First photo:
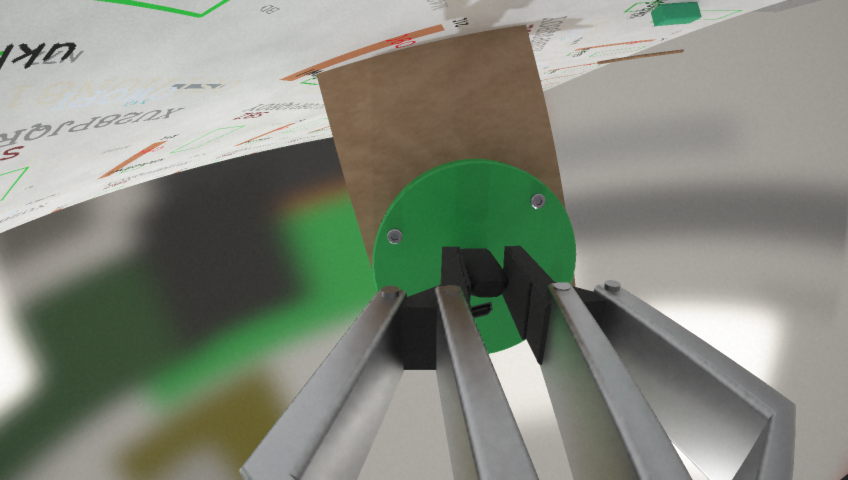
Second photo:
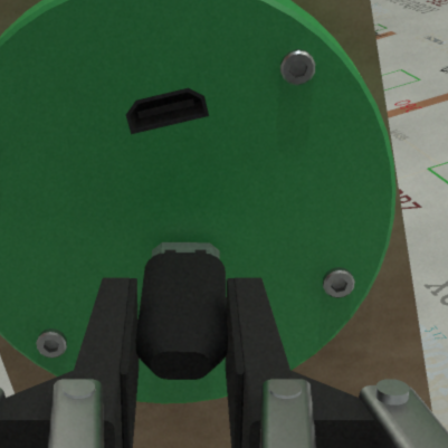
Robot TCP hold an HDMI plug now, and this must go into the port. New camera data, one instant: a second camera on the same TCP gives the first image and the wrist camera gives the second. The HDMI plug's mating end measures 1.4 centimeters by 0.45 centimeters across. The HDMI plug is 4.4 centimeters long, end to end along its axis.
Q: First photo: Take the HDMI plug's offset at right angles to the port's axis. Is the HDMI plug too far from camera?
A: No
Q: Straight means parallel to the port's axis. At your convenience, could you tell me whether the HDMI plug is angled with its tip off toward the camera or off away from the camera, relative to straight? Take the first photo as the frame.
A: Away
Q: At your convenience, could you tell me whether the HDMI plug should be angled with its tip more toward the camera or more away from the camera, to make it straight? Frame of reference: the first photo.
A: Toward
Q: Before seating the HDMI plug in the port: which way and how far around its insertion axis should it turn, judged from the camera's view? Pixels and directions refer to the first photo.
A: counterclockwise 14°
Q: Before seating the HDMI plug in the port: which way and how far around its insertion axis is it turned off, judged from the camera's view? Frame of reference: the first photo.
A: clockwise 14°
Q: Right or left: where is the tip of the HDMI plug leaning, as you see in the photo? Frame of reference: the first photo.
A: left
